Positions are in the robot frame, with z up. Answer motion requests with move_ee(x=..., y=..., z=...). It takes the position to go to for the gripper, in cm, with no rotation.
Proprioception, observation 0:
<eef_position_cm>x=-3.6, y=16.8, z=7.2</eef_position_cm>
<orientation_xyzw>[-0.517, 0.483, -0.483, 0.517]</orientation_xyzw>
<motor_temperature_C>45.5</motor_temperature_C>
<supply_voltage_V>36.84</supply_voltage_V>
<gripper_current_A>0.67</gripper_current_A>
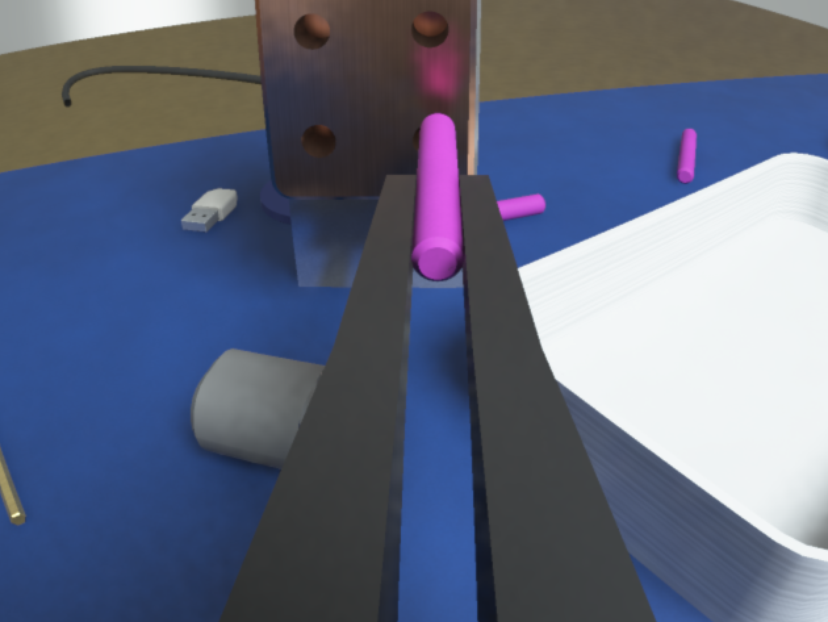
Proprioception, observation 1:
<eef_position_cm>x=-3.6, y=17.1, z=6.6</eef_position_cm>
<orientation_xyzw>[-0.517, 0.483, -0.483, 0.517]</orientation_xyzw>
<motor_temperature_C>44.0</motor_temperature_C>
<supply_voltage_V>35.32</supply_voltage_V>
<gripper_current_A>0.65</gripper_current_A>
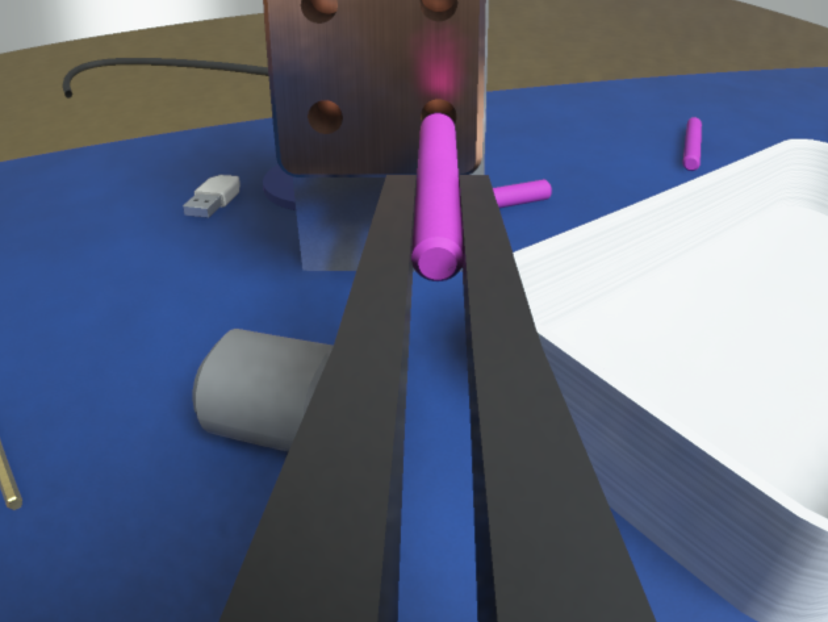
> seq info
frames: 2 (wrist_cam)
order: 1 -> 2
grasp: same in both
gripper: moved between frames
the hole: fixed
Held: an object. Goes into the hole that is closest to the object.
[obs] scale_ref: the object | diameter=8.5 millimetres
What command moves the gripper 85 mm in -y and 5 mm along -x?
move_ee(x=-4.1, y=8.6, z=6.6)
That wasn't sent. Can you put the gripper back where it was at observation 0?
move_ee(x=-3.6, y=16.8, z=7.2)
